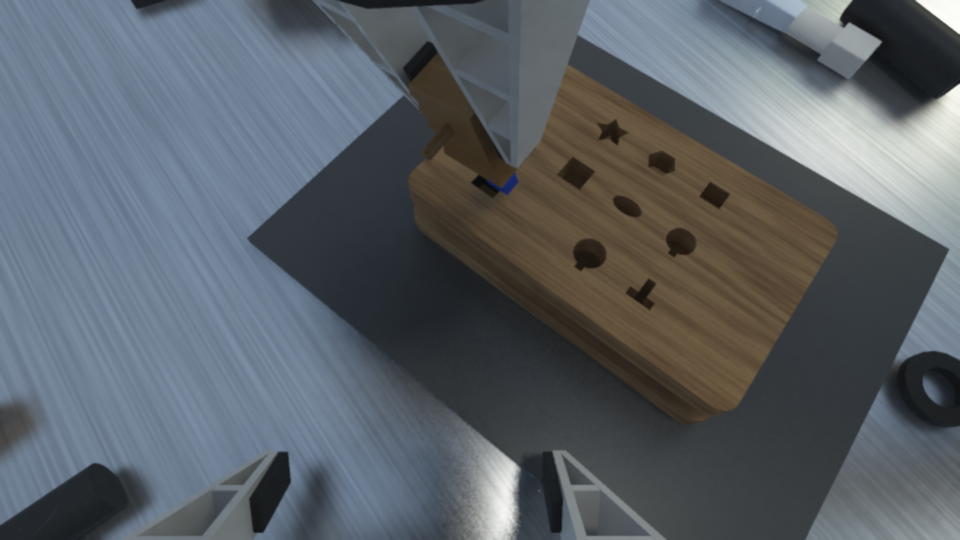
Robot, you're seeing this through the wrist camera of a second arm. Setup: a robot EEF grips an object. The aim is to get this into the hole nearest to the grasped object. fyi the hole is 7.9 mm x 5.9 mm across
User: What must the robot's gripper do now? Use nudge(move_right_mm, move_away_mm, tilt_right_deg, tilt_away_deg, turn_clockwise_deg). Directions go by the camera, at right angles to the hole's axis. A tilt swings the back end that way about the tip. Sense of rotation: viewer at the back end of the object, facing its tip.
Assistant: nudge(-4.3, 0.4, 17, 2, -3)

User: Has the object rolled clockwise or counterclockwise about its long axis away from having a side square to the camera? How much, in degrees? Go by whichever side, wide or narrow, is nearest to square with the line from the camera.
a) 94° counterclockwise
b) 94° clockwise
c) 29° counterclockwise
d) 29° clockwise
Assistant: c

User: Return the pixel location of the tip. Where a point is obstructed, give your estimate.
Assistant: x=503, y=183

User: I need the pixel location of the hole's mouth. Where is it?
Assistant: x=488, y=183

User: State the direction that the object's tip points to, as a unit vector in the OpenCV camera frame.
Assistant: [0.27, 0.38, 0.88]

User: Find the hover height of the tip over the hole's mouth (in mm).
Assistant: 1.3 mm

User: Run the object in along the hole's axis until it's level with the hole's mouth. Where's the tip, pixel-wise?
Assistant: x=503, y=185
